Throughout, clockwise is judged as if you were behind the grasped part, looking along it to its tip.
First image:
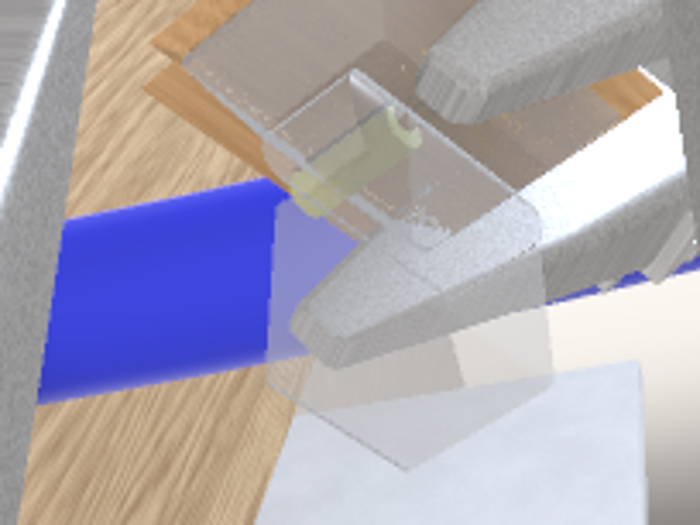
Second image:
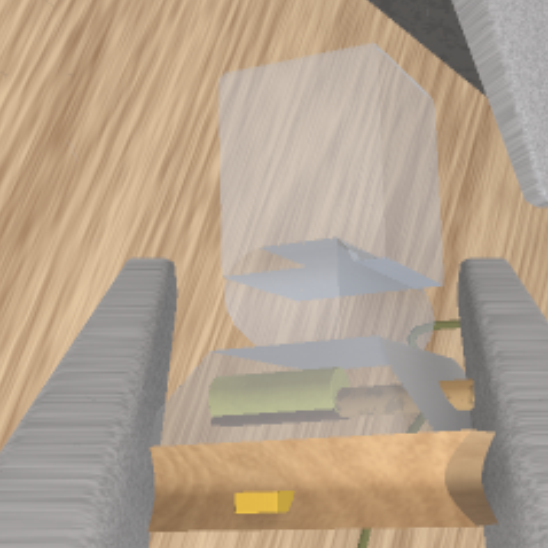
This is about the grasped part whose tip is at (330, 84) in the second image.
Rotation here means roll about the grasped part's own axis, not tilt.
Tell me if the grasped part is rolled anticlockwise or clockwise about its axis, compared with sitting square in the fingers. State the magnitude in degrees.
24 degrees anticlockwise
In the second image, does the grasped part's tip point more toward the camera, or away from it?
Away
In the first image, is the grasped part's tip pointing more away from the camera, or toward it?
Toward
